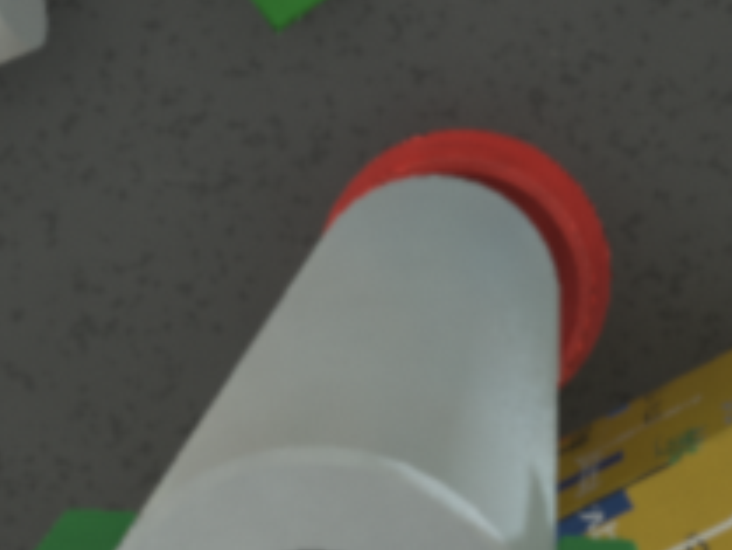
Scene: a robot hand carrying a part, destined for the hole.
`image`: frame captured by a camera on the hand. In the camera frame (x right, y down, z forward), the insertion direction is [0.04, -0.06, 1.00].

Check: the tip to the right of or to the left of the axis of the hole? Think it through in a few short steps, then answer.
Tip at (432, 301), hole at (456, 292)
Gap along the axis ≈ 9.2 mm
Pushed straight in, it lands at (438, 289)
Its miss has a component of 17.5 px left
Scale that way ≈ 7.98 px/mm
Offset = 17.5 / 7.98 = 2.2 mm
=> left

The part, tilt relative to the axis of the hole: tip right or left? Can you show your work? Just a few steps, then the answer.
Tip at (432, 301)
50 mm back along its center line: (405, 389)
If it were straight, that would be at (389, 385)
The difference has a component of 15.7 px right
At about 9.86 px/mm, that's 15.7 / 9.86 = 1.6 mm
Its tail end leans asin(1.6 / 50) = 2° that way, so its tip points left
=> left

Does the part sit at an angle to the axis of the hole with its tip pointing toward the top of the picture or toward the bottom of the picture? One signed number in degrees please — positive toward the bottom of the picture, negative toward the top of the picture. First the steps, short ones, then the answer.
Tip at (432, 301)
50 mm back along its center line: (405, 389)
If it were straight, that would be at (389, 385)
The difference has a component of 3.2 px toward the bottom of the picture
At about 9.8 px/mm, that's 3.2 / 9.8 = 0.3 mm
Its tail end leans asin(0.3 / 50) = 0° that way
=> 0

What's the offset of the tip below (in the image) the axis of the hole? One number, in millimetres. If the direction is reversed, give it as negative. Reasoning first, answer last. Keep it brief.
Tip at (432, 301), hole at (456, 292)
Gap along the axis ≈ 9.2 mm
Pushed straight in, it lands at (438, 289)
Its miss has a component of 3.5 px toward the top of the picture
Scale that way ≈ 7.94 px/mm
Offset = 3.5 / 7.94 = 0.4 mm
=> -0.4

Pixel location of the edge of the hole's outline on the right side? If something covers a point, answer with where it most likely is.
(579, 293)

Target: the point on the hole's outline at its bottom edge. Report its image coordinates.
(456, 415)

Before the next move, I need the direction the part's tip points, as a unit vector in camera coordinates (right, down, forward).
[0.01, -0.06, 1.00]

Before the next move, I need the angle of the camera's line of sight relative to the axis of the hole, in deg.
10 deg
